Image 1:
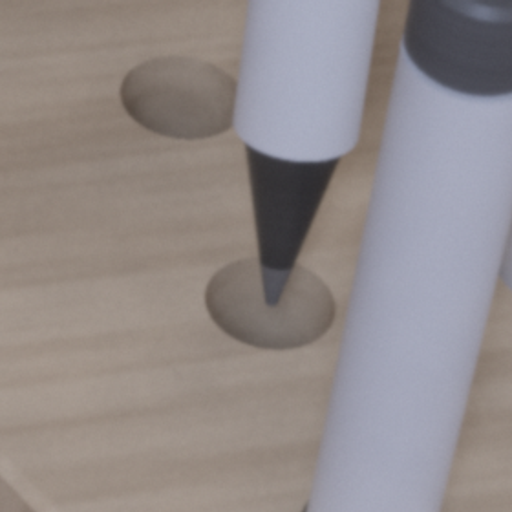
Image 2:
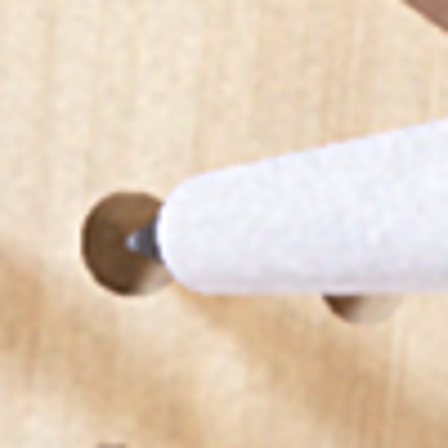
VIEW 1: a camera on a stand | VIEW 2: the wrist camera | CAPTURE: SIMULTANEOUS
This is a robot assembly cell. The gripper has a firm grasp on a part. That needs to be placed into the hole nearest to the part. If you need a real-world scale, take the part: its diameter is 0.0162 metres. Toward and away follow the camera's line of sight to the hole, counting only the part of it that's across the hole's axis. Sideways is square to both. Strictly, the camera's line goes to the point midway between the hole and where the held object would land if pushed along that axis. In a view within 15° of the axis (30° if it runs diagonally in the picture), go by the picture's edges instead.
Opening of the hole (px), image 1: [270, 302]
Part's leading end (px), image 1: [271, 302]
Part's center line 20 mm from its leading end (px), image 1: [289, 175]
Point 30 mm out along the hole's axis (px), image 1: [300, 134]
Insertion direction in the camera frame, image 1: [-0.12, 0.66, 0.74]
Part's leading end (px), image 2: [131, 243]
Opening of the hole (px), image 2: [132, 244]
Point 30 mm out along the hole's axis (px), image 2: [188, 218]
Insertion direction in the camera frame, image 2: [-0.29, -0.03, 0.96]
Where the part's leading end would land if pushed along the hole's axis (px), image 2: [131, 243]
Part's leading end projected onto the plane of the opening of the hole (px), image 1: [271, 304]
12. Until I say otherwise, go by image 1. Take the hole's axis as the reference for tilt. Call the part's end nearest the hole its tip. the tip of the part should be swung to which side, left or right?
left
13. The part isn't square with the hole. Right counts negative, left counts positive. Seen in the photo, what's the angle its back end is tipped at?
2°
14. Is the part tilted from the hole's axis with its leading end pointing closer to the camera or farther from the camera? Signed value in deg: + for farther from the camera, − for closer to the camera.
-10
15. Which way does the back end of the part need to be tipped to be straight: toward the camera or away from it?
The back end needs to be tipped toward the camera.
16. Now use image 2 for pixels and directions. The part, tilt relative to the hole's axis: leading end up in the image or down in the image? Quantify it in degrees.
7° up
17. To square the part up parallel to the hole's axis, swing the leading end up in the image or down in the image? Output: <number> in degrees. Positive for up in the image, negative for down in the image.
-7
